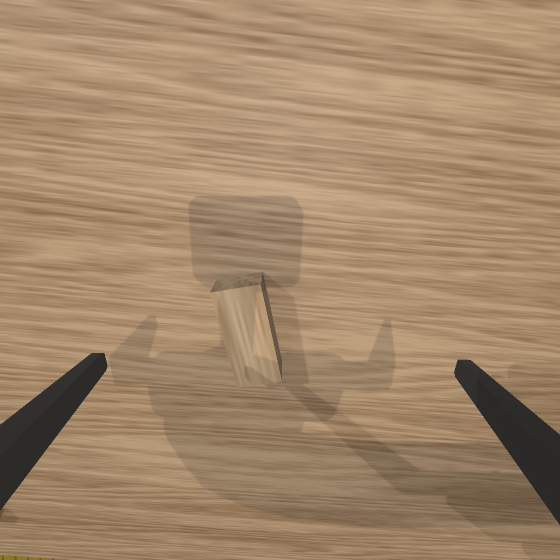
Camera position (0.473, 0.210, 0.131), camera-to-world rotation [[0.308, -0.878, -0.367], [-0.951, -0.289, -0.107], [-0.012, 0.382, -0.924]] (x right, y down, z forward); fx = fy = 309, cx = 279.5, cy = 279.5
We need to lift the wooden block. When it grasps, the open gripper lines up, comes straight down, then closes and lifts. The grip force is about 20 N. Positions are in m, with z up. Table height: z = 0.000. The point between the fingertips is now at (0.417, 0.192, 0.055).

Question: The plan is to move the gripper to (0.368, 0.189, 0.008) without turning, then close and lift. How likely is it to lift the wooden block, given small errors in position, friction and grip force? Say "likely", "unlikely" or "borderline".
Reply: unlikely

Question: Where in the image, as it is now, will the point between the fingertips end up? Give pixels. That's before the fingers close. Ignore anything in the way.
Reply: (257, 382)

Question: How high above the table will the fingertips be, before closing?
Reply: 0.008 m

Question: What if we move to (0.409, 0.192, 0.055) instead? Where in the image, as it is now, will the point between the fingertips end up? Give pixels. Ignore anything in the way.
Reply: (272, 383)

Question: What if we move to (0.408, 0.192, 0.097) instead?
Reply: (263, 544)

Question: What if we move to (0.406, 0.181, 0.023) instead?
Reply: (298, 342)

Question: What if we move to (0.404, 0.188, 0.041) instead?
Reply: (280, 370)

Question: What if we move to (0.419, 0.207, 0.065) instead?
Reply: (231, 367)

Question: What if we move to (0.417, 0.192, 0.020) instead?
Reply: (281, 309)

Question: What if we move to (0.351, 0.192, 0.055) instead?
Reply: (226, 498)

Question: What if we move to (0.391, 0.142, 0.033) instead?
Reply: (378, 409)
